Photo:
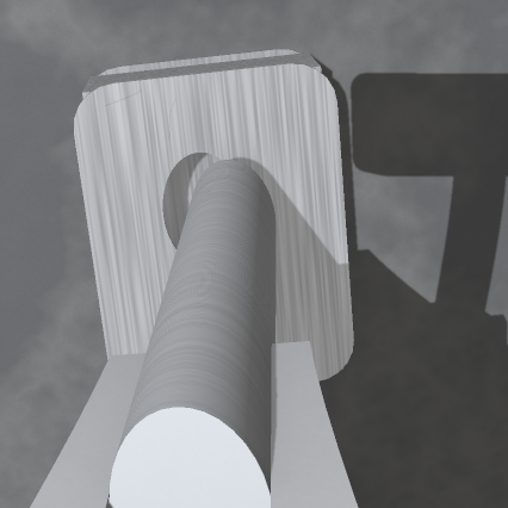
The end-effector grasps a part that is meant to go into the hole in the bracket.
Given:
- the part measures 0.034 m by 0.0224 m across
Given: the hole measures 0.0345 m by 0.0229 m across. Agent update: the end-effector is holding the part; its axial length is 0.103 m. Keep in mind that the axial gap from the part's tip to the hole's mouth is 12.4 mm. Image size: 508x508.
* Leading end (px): (233, 220)
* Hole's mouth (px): (203, 210)
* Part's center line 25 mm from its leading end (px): (227, 262)
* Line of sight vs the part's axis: 23 degrees
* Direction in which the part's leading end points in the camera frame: [0.07, -0.22, 0.97]
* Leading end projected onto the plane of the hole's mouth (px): (230, 203)
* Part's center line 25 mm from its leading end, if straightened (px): (241, 261)
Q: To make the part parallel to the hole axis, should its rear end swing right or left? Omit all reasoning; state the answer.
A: Right
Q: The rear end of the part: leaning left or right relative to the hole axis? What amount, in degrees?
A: 7 degrees left
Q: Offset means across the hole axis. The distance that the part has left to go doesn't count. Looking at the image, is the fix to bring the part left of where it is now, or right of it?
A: The fix is to bring it left.
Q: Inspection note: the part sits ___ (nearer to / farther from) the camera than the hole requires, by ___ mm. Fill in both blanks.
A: Nearer to, 1.1 mm
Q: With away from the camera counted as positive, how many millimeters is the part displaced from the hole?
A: -1.1 mm
